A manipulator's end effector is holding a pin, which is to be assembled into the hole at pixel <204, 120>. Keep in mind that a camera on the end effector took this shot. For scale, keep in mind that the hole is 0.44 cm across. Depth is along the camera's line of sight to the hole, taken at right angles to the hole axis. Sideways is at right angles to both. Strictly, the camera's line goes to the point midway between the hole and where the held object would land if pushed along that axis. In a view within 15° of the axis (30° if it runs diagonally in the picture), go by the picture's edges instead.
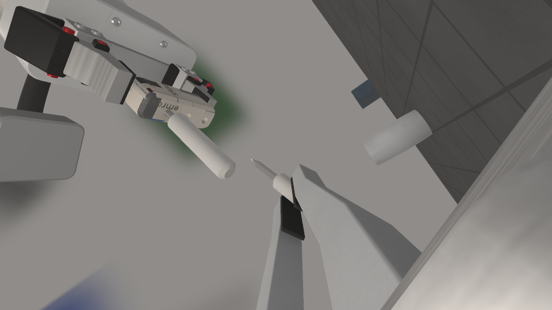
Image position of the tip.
(251, 159)

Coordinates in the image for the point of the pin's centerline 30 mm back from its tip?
(286, 186)

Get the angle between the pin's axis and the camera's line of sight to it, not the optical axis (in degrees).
56 degrees

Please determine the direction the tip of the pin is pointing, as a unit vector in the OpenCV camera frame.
[-0.71, -0.50, 0.50]

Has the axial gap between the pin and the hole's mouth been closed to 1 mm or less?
no

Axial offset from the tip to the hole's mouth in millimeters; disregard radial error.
39.3 mm

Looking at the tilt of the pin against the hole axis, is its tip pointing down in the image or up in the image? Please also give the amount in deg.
down, 3 degrees

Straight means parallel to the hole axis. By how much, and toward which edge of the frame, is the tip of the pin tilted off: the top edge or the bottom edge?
3° toward the bottom edge

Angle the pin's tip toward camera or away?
toward

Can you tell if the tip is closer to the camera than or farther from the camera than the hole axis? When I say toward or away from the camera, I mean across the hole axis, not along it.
farther

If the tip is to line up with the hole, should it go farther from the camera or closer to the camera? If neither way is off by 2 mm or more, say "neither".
closer
